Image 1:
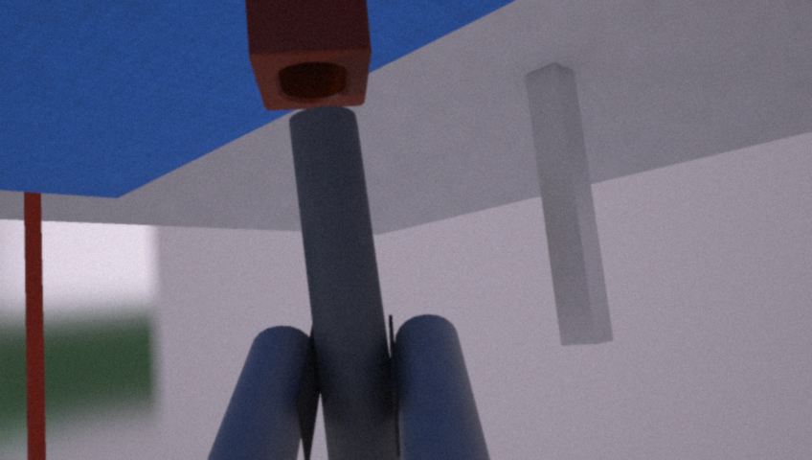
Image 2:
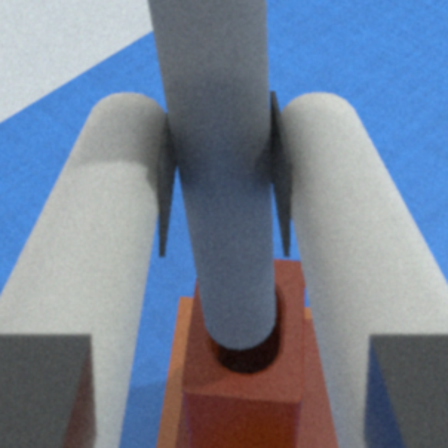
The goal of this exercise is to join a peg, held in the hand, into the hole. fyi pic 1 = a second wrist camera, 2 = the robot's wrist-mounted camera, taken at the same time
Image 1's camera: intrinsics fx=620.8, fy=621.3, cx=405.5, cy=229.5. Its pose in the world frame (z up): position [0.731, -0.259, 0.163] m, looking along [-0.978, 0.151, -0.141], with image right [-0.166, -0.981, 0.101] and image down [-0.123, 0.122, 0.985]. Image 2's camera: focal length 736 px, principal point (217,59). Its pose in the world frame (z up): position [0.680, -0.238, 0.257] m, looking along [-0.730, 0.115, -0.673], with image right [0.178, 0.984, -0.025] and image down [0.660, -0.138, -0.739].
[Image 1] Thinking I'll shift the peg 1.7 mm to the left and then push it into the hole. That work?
No. Swing the peg's tail end 2° to the left and 3° further from the camera, pivoting on its tip. Roll it 6° clockwise, as seen from its tail end. Then make that move, and slide it straight in.
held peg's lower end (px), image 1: (324,125)
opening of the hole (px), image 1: (313,84)
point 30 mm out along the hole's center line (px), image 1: (324,216)
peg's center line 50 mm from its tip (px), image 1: (353,352)
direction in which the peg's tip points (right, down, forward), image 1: [-0.14, -0.97, 0.19]
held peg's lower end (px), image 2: (238,295)
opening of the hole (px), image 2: (247,321)
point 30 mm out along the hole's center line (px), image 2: (247,241)
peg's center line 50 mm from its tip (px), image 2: (223,144)
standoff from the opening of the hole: 9.7 mm
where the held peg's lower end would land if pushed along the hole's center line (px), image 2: (239,319)
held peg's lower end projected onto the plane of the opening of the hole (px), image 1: (321,84)
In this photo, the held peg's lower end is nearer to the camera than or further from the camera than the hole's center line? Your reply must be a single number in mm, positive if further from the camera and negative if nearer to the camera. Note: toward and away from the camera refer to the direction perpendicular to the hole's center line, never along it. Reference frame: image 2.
+0.4
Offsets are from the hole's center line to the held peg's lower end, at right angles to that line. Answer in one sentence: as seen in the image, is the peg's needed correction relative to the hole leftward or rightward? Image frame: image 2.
Its needed correction is rightward.
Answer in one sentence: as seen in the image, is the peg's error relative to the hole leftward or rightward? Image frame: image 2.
Its error is leftward.
